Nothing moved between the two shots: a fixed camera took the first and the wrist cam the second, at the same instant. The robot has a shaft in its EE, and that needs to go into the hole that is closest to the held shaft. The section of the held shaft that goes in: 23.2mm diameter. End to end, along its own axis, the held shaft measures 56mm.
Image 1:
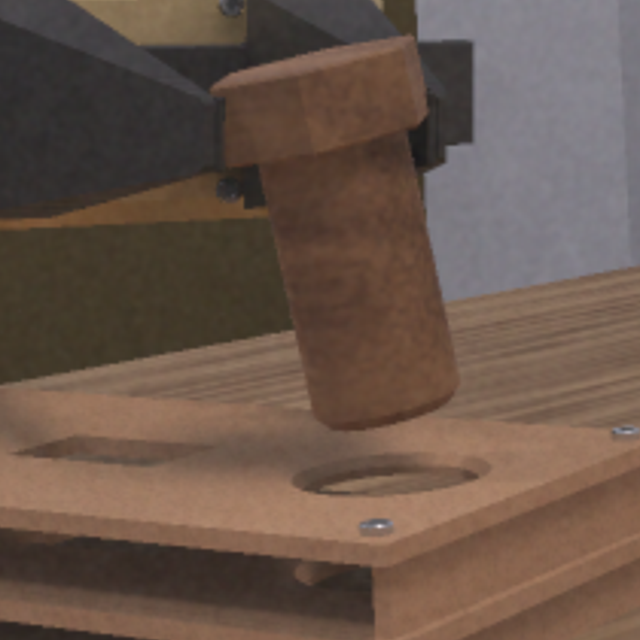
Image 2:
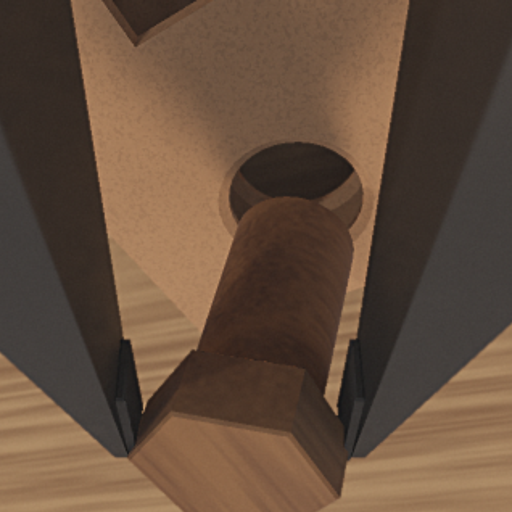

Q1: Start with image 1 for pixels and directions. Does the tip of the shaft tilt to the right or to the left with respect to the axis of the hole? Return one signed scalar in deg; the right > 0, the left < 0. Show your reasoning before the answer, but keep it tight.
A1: Tip at [390, 411]
50 mm back along its center line: [321, 96]
If it were straight, that would be at [375, 88]
The difference has a component of 54.3 px to the left
At about 6.52 px/mm, that's 54.3 / 6.52 = 8.3 mm
Its back end leans asin(8.3 / 50) = 10° that way, so its tip points to the right
So: 10
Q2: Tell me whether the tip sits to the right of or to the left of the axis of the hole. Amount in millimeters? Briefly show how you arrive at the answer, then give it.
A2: Tip at [390, 411], hole at [391, 473]
Gap along the axis ≈ 9.6 mm
Pushed straight in, it lands at [393, 473]
Its miss has a component of 1.7 px to the right
Scale that way ≈ 6.53 px/mm
Offset = 1.7 / 6.53 = 0.3 mm
So: right, 0.3 mm
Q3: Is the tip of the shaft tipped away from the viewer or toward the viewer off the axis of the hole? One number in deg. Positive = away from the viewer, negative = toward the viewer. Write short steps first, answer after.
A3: If it were straight, the shaft would be seen about 80° from end-on
It's seen about 78° from end-on
Its back end leans 80 - 78 = 2° toward the viewer, so its tip points away from the viewer
So: 2
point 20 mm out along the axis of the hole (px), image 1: [385, 343]
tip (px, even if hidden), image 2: [295, 240]
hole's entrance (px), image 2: [295, 206]
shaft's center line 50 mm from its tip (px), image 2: [239, 450]
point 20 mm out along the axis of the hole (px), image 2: [293, 280]
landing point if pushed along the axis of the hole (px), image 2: [296, 206]
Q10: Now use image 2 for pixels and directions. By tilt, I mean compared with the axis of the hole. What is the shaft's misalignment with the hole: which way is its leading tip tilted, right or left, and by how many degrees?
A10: Right, 9 degrees
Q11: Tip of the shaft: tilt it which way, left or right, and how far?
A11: 9° to the left
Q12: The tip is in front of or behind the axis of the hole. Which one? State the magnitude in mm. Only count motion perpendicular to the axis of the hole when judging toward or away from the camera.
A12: behind, 0.1 mm
